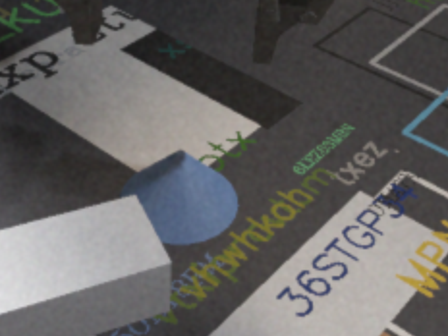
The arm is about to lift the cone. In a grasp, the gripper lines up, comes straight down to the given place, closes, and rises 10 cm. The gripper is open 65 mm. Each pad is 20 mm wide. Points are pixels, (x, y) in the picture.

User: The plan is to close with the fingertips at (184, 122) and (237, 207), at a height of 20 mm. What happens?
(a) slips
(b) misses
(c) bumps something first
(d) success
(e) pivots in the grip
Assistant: a
